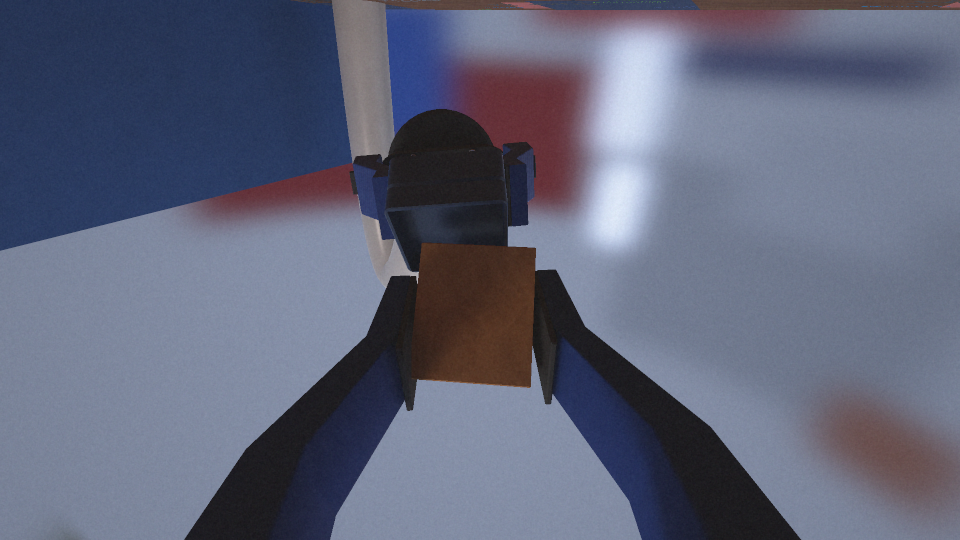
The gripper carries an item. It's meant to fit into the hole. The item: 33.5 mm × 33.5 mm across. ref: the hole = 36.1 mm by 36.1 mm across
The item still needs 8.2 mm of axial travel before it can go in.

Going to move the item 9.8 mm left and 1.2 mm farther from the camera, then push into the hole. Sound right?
No. Swing the item's tail end 6° right and 19° closer to the camera, pivoting on its leading end. Then make that move, and guide it straight in.
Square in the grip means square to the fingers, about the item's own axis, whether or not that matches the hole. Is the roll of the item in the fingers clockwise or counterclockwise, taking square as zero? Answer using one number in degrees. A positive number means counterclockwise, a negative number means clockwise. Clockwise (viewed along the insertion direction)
4
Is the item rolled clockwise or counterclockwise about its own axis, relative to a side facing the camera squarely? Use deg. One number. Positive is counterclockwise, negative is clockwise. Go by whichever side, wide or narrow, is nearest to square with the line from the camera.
4
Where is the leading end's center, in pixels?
(481, 258)
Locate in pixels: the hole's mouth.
(452, 241)
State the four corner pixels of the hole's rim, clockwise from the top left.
(387, 211), (503, 203), (504, 265), (411, 271)
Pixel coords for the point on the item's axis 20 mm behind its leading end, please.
(477, 318)
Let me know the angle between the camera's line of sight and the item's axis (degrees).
76
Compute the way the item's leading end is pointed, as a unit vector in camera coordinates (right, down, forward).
[0.07, -0.98, 0.21]
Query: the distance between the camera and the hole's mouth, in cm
13.6 cm
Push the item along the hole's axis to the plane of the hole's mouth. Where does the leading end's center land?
(480, 238)
